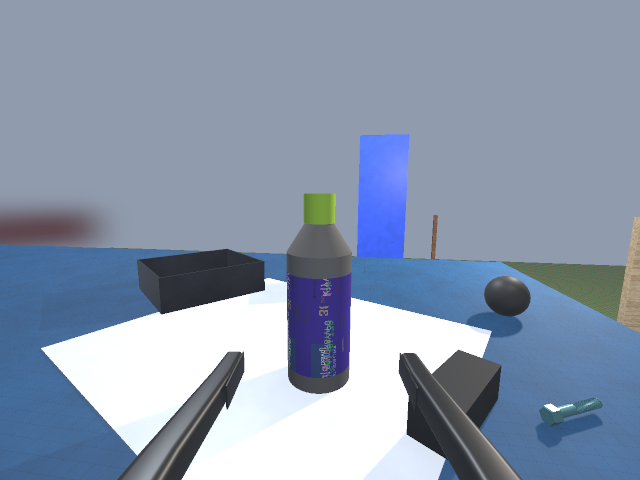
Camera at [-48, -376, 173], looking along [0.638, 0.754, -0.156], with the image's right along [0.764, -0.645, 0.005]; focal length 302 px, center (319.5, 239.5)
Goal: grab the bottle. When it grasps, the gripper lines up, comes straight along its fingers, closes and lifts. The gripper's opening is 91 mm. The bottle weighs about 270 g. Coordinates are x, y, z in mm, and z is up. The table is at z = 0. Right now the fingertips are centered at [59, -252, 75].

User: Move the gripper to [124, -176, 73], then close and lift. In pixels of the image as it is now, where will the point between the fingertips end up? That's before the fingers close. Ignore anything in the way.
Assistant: [321, 303]

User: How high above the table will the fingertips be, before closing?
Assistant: 73 mm

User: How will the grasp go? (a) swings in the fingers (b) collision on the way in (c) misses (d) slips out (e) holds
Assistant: e

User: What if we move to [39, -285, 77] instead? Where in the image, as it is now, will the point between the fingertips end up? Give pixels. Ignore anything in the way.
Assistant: [336, 404]

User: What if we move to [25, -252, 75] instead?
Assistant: [270, 385]

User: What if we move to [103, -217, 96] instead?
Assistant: [336, 295]

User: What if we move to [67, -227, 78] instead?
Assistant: [306, 337]

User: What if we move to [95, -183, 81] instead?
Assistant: [300, 305]

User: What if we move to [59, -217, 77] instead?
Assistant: [288, 336]

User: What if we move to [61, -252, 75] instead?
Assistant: [324, 360]

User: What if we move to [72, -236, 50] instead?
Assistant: [320, 379]
